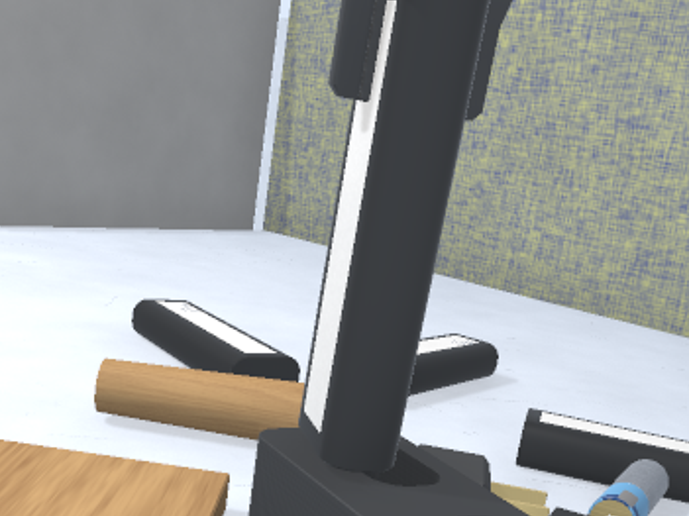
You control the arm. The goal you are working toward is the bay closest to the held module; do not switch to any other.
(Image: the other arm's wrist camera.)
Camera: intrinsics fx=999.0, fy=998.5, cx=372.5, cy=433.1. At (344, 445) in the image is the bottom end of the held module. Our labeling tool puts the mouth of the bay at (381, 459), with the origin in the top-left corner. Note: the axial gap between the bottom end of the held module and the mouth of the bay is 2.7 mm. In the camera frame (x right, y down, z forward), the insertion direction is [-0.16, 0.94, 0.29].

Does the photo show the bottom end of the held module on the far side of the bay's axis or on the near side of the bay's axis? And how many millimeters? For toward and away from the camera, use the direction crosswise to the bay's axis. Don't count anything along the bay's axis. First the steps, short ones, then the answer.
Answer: Leading end at (344, 445), bay at (381, 459)
Gap along the axis ≈ 2.7 mm
Pushed straight in, it lands at (342, 456)
Its miss has a component of 3.7 px to the near side
Scale that way ≈ 1.44 px/mm
Offset = 3.7 / 1.44 = 2.6 mm
Final answer: Near side, 2.6 mm

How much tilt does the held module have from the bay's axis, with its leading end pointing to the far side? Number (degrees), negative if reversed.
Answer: 2

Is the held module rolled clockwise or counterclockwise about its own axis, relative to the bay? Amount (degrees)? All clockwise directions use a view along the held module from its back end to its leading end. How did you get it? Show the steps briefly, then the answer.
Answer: Across its leading end, its midline runs from (310, 443) to (377, 447)
Matched to the bay, that would run from (313, 446) to (374, 444)
So it's rolled about 13° clockwise
Final answer: Clockwise, 13 degrees

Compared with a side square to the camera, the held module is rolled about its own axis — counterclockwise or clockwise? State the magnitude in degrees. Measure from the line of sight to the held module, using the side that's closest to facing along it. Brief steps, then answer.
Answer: Across its leading end, its midline runs from (310, 443) to (377, 447)
Square to the camera, that would run from (309, 438) to (379, 451)
So it's rolled about 20° counterclockwise
Final answer: Counterclockwise, 20 degrees

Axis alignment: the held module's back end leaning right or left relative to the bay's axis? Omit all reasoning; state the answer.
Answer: Right

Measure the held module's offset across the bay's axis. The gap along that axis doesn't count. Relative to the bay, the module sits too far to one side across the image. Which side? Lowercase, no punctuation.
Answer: left
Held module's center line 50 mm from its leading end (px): (387, 216)
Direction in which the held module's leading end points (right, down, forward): [-0.18, 0.93, 0.33]
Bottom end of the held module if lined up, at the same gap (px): (382, 447)
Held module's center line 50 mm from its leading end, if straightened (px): (380, 214)
